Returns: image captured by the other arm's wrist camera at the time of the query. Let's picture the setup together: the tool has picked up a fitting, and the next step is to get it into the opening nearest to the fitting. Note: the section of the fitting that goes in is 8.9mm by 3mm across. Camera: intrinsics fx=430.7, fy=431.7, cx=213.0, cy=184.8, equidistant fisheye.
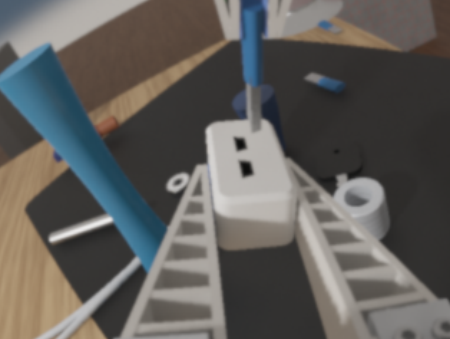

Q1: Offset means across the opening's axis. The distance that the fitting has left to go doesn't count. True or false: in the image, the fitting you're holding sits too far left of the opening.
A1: False
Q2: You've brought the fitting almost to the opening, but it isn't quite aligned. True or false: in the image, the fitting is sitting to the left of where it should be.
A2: False
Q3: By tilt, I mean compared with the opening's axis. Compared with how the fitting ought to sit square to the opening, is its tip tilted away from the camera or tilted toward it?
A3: Away from the camera
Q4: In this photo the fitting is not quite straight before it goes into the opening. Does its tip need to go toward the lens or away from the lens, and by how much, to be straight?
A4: Toward the lens, 9.7°
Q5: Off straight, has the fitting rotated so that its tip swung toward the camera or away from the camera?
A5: Away from the camera
